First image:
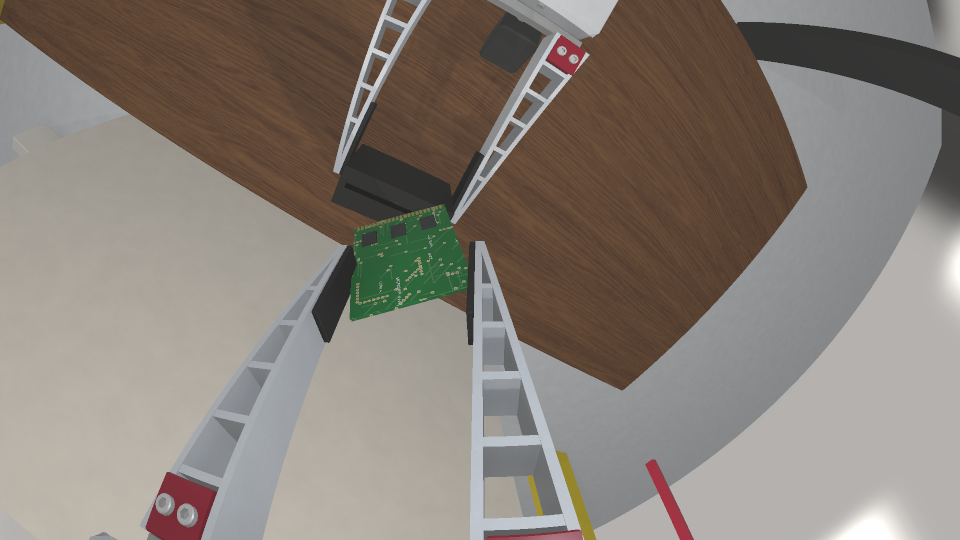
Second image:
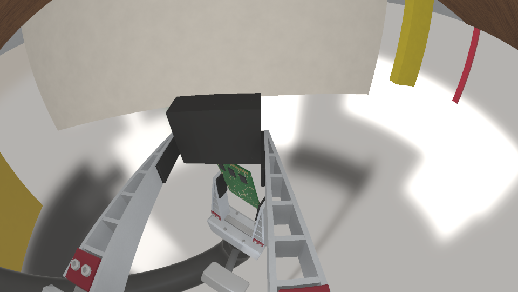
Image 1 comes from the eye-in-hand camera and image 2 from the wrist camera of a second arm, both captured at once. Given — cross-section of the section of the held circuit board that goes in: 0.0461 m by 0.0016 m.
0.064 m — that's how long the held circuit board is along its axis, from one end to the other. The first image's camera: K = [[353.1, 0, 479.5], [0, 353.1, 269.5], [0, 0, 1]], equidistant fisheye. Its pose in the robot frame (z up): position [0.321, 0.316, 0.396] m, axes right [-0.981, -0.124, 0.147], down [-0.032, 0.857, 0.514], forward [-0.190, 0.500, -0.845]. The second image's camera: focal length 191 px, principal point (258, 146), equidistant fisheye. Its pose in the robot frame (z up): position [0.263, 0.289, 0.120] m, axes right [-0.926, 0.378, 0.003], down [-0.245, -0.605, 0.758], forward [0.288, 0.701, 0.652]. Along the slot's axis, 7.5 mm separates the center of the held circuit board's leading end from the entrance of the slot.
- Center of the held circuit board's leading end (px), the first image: (399, 217)
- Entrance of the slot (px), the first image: (387, 202)
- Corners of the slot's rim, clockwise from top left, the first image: (346, 182), (429, 219), (427, 223), (344, 187)
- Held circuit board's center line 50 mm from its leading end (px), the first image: (407, 278)
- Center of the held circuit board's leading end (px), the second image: (229, 160)
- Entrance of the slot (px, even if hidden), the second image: (218, 155)
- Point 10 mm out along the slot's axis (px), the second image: (220, 163)
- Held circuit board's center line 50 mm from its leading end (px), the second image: (241, 193)
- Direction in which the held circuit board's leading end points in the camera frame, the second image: [-0.15, -0.72, -0.67]
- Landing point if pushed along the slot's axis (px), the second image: (228, 154)
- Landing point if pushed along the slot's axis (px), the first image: (400, 211)

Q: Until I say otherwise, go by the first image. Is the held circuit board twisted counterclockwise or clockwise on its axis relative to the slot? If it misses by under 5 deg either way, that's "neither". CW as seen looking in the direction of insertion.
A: Counterclockwise

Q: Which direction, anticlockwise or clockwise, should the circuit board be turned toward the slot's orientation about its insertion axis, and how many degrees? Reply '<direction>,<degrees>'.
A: clockwise,39

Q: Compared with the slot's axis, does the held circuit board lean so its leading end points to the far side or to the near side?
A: Near side

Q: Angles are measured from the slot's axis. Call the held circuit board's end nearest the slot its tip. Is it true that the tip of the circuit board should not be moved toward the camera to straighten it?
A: Yes

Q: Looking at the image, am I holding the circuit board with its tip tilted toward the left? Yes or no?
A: Yes

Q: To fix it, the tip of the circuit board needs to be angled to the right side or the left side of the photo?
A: It needs to be angled to the right side.

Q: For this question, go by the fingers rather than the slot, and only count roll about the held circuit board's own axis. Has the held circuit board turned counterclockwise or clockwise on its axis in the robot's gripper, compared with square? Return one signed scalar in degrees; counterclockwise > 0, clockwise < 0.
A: 7

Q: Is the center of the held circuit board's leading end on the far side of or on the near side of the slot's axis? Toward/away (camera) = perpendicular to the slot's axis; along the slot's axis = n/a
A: Far side

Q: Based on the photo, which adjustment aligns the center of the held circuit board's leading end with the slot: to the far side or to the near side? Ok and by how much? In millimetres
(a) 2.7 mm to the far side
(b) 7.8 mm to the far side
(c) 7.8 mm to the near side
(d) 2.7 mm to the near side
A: d
